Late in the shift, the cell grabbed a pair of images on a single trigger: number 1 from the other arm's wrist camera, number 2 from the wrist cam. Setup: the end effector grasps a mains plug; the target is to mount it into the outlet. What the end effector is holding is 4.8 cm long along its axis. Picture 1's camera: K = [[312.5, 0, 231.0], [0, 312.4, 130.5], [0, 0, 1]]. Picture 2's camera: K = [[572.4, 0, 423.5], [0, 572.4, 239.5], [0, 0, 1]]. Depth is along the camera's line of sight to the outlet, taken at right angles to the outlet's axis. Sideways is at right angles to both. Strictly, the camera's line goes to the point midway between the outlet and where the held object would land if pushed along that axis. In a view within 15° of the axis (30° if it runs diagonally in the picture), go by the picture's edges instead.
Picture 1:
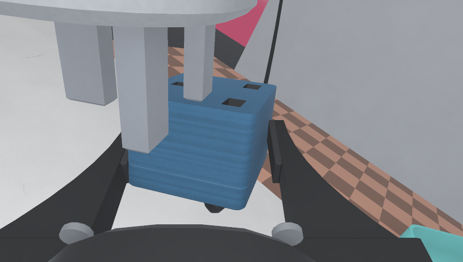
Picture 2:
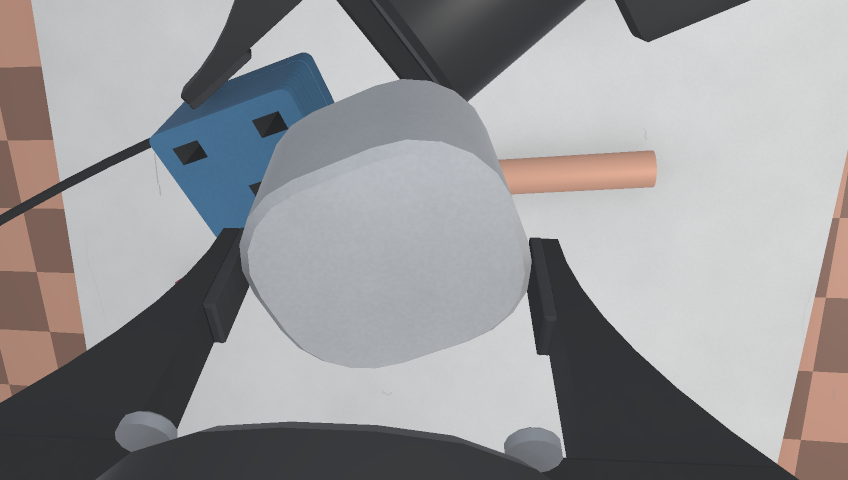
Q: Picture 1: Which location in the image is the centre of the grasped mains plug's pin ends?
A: [128, 107]
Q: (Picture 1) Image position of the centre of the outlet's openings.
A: [212, 88]
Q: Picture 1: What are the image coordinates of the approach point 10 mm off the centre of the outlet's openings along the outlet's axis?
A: [214, 53]
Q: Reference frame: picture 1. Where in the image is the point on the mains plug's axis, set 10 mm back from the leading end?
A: [124, 52]
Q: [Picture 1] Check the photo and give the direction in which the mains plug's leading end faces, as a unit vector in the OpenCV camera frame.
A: [-0.08, 0.89, 0.44]
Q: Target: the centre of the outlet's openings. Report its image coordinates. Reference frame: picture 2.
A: [250, 172]
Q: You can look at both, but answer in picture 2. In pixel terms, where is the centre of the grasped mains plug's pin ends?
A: [388, 149]
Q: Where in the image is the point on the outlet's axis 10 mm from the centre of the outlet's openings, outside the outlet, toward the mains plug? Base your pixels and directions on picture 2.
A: [237, 194]
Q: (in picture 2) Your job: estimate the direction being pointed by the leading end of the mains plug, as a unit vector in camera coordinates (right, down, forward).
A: [-0.05, -0.55, 0.83]
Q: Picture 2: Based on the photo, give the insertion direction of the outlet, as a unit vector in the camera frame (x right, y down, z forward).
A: [0.04, -0.59, 0.80]
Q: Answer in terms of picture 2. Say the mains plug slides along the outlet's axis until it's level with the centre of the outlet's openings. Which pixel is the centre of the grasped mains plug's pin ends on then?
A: [389, 145]
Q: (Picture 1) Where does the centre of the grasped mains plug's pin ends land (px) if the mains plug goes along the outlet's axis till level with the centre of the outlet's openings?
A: [128, 119]
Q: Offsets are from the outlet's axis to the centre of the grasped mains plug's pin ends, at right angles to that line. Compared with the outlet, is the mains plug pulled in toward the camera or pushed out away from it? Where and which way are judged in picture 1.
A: Pulled in
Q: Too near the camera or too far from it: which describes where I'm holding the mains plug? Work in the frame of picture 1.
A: Too near the camera.
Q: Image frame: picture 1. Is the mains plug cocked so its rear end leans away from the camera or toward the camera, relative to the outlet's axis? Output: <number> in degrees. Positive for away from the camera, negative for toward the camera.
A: -6
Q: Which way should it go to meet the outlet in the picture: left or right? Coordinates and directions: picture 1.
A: Right
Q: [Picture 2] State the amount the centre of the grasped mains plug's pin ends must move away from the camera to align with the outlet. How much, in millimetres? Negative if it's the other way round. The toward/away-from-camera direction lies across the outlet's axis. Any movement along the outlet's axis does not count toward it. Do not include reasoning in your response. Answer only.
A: 21.7
